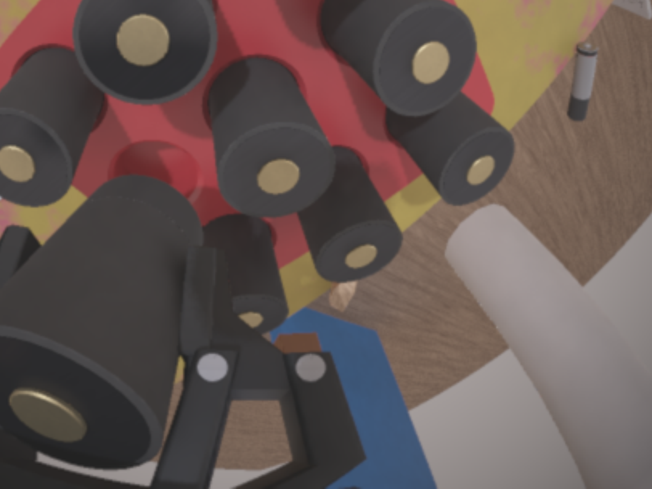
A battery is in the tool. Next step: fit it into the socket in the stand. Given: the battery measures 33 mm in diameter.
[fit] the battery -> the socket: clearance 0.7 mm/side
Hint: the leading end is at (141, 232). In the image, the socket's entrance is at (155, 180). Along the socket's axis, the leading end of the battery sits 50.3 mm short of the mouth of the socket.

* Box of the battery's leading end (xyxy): [84, 174, 202, 283]
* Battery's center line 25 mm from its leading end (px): (114, 284)
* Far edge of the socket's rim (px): (151, 211)
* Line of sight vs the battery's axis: 31.1°
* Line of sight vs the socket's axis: 38.6°
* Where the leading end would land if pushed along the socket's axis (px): (153, 133)
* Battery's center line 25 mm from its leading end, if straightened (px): (134, 310)
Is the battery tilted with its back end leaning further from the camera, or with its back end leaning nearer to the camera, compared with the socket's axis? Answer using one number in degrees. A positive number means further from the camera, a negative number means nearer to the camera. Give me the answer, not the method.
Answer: -17.1
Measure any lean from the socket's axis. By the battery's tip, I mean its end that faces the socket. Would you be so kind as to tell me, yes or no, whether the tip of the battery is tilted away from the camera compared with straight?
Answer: Yes
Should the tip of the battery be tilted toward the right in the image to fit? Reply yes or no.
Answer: no
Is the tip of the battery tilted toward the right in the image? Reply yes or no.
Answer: yes
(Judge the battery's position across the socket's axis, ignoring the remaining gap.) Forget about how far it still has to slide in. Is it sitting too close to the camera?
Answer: Yes
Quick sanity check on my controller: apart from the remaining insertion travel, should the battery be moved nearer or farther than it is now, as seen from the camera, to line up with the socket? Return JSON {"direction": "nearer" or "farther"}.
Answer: {"direction": "farther"}
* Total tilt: 20.1°
